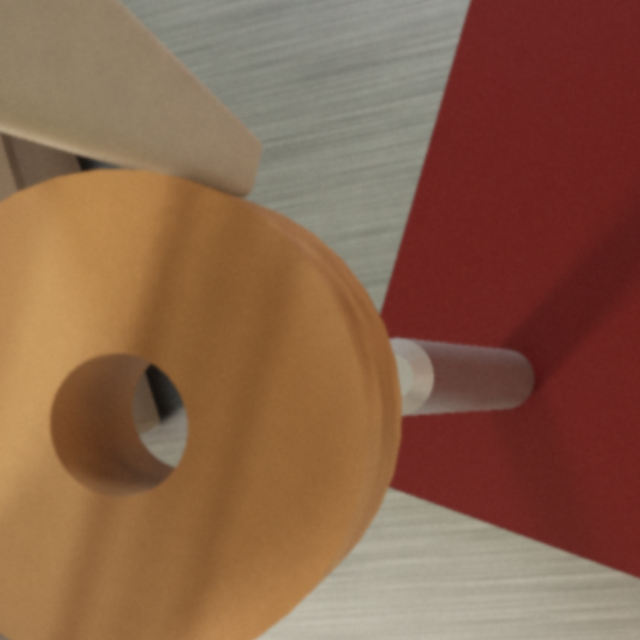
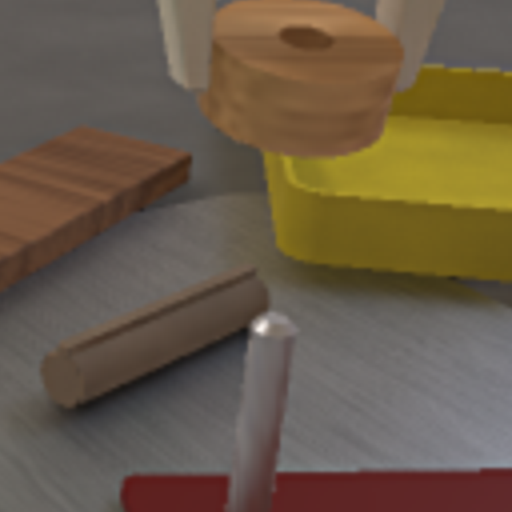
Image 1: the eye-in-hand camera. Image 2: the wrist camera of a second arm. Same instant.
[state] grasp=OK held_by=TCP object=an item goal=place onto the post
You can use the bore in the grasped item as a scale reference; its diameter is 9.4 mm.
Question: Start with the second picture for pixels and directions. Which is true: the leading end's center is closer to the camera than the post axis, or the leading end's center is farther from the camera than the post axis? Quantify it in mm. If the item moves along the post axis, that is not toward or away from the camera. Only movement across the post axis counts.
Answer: 1 mm closer
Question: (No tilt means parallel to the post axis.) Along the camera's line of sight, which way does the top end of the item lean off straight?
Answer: Toward the camera
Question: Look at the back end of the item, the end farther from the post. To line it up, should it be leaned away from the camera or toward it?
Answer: Away
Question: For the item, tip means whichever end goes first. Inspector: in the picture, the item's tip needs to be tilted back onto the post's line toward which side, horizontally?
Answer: Right
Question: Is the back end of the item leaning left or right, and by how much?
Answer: Right, 4°
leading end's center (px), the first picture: (190, 409)
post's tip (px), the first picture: (391, 376)
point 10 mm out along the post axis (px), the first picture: (356, 376)
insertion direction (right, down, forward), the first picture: [0.34, -0.01, 0.94]
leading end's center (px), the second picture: (289, 110)
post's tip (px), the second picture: (275, 318)
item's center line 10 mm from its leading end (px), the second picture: (300, 60)
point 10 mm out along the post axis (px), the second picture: (281, 271)
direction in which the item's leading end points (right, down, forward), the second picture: [-0.05, 0.82, 0.57]
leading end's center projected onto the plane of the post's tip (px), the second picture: (260, 319)
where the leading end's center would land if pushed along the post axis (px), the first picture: (385, 402)
